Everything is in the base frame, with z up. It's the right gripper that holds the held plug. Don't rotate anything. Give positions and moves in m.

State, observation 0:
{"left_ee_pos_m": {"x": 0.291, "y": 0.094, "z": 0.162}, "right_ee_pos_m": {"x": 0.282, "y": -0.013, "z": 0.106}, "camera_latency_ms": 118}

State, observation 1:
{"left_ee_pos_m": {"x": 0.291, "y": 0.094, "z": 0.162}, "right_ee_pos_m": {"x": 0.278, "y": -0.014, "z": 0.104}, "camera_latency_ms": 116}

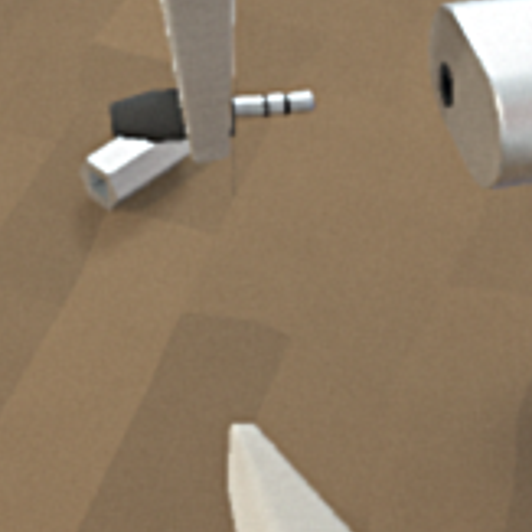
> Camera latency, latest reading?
116 ms

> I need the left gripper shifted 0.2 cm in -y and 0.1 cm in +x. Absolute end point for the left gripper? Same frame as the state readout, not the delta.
{"x": 0.292, "y": 0.092, "z": 0.162}
